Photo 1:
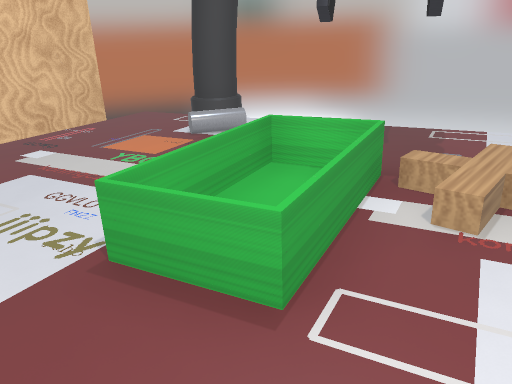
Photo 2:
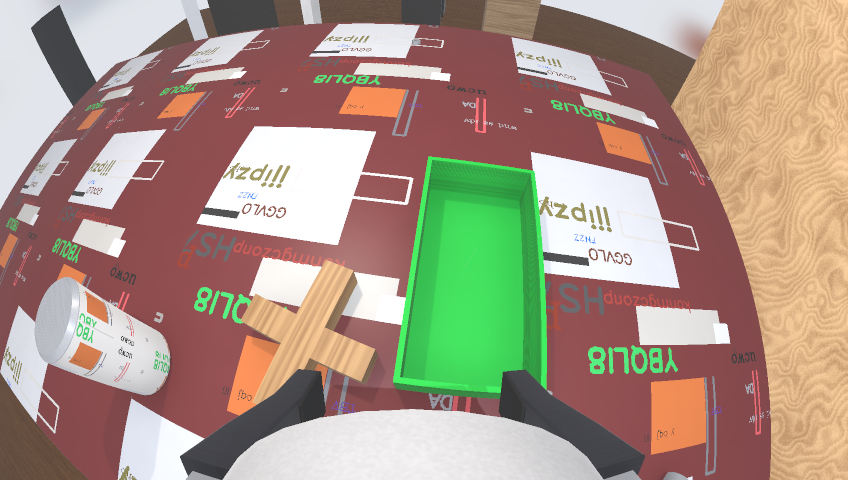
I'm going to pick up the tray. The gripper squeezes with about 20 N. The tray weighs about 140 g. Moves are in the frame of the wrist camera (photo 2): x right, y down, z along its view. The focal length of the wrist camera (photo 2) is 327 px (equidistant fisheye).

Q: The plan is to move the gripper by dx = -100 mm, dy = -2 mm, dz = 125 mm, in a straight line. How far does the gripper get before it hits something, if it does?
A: About 142 mm
